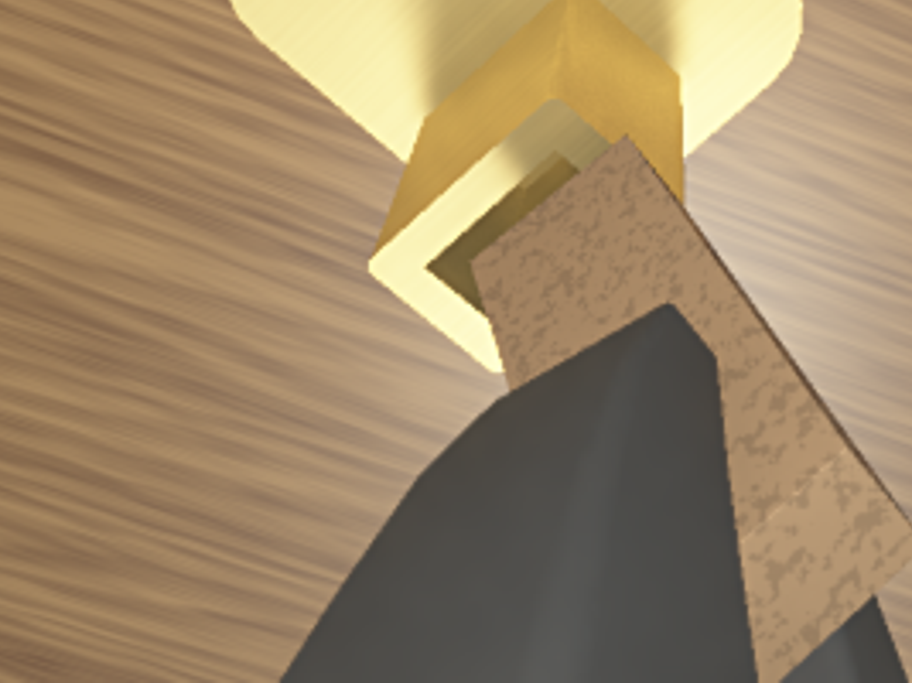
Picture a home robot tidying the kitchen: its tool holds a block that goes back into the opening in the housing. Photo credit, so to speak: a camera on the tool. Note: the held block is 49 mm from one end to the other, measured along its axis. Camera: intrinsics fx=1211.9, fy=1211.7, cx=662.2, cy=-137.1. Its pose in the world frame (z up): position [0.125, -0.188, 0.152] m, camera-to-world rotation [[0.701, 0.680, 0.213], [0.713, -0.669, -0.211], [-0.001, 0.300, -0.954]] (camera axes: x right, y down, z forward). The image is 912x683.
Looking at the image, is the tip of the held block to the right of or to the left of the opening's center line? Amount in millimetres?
Right, 4.9 mm
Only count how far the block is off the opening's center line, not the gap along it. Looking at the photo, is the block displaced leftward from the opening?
No
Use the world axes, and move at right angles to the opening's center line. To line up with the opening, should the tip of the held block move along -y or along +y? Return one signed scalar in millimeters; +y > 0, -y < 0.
-7.9
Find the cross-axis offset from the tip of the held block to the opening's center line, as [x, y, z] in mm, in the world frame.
[-0.3, -7.9, 0.0]
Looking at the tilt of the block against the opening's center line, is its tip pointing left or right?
Left
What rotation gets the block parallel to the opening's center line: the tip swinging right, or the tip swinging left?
Right
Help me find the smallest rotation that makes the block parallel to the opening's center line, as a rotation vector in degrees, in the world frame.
[17, -7, 0]
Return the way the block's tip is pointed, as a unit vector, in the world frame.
[-0.12, -0.30, -0.95]
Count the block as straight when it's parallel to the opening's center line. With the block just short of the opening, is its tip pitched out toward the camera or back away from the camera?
Back away from the camera
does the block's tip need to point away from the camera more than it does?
no
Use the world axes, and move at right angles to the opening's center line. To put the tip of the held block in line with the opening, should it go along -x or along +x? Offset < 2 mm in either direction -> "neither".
neither
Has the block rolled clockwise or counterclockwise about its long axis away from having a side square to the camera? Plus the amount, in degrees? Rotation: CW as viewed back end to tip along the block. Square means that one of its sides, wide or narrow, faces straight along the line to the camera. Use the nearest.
Counterclockwise, 12 degrees
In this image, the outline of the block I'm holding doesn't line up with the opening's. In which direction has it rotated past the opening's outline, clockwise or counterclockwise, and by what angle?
Clockwise, 10°.
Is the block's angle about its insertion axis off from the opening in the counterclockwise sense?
No.
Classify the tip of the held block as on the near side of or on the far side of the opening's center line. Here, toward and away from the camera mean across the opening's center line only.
Near side
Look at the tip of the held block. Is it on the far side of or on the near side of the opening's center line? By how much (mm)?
Near side, 6.2 mm
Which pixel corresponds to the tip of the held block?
[577, 231]
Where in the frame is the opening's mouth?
[525, 241]
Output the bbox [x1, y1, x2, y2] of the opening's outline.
[423, 149, 630, 328]
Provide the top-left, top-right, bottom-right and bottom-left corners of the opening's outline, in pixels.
[423, 267], [555, 149], [630, 214], [497, 328]
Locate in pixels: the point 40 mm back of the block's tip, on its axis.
[718, 508]
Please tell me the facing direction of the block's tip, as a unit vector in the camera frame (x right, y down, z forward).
[-0.29, -0.16, 0.94]
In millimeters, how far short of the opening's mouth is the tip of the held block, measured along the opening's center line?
6.0 mm
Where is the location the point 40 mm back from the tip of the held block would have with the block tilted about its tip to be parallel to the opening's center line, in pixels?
[535, 596]
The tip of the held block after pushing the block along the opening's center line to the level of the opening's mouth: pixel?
[582, 195]
